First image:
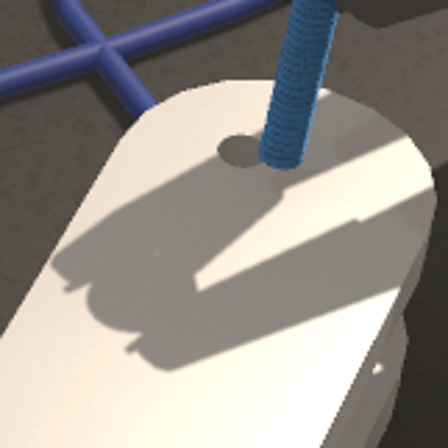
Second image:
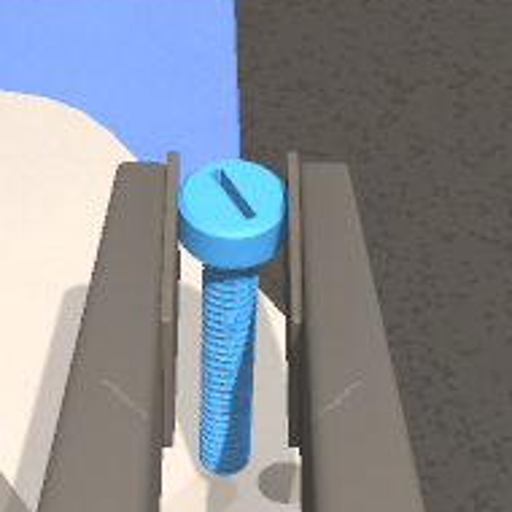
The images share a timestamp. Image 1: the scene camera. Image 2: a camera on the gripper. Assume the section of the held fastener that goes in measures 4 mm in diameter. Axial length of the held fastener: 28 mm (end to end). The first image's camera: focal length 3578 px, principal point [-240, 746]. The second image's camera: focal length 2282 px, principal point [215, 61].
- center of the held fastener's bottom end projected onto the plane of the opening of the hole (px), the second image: [224, 482]
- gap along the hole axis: 3 mm
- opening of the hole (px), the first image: [242, 151]
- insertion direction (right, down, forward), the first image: [0.00, 0.62, 0.78]
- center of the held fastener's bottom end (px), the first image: [280, 156]
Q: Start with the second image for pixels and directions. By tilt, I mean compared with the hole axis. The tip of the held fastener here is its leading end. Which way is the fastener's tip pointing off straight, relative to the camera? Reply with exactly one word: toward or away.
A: away
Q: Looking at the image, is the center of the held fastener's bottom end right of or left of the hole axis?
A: left
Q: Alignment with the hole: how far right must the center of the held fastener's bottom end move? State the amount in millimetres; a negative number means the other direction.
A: 5
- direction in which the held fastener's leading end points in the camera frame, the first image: [-0.08, 0.67, 0.74]
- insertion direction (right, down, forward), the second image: [0.00, 0.81, 0.58]
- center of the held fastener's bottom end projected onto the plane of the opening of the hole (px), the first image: [276, 181]
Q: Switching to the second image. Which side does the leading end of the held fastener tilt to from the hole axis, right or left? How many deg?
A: 1° left
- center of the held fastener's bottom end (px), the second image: [224, 456]
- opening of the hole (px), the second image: [285, 482]
